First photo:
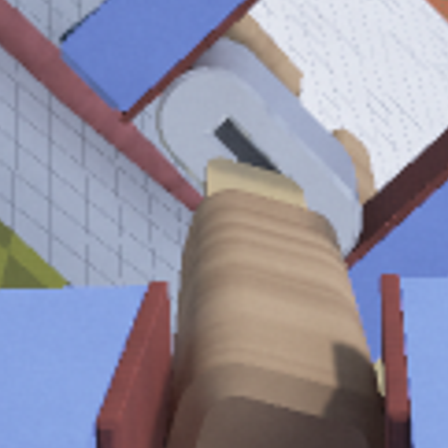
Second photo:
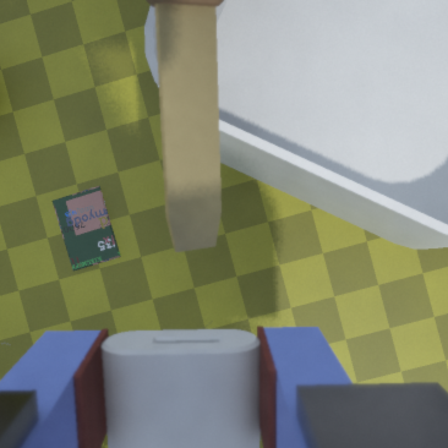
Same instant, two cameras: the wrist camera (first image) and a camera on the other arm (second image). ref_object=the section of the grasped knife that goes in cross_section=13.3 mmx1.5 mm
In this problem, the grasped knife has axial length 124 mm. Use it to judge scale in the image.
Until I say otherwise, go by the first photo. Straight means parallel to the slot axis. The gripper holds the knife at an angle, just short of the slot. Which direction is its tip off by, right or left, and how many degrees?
Left, 3 degrees

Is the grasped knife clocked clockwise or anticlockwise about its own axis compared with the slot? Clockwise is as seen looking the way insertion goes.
anticlockwise

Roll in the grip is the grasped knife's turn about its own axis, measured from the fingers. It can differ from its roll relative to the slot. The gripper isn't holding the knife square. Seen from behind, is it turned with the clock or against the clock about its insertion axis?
It's turned with the clock.

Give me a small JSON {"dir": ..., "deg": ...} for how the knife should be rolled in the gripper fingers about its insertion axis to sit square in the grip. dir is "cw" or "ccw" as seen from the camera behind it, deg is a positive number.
{"dir": "ccw", "deg": 19}

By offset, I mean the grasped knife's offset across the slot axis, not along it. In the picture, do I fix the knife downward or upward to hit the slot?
Fix it downward in the picture.

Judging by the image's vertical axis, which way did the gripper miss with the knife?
Up

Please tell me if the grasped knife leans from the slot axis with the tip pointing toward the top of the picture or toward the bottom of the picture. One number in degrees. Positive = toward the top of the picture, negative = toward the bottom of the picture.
-1

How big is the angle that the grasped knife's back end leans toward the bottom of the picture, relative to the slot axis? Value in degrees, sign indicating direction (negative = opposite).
-1
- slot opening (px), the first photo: [254, 162]
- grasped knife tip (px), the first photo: [252, 168]
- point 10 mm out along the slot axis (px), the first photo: [252, 175]
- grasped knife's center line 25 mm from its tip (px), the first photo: [256, 204]
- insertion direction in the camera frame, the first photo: [-0.06, -0.20, 0.98]
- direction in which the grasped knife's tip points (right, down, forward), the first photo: [-0.10, -0.18, 0.98]
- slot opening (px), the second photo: [187, 339]
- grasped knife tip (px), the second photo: [195, 249]
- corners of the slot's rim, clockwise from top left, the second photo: [156, 337], [219, 336], [219, 341], [155, 342]
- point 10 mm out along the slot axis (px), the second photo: [186, 299]
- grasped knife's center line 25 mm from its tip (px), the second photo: [191, 135]
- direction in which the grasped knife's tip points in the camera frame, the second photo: [0.02, 0.96, 0.29]
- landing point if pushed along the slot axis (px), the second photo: [197, 343]
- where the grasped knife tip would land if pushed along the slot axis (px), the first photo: [256, 138]
